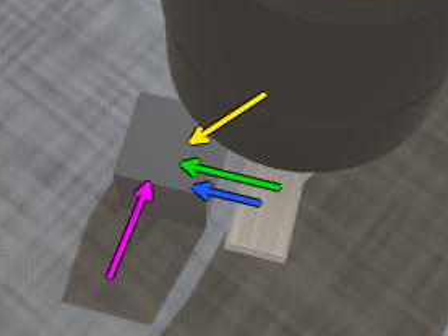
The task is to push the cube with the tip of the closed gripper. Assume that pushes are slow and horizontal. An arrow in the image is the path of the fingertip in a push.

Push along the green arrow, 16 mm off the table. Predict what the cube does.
It slides along with almost no turn.
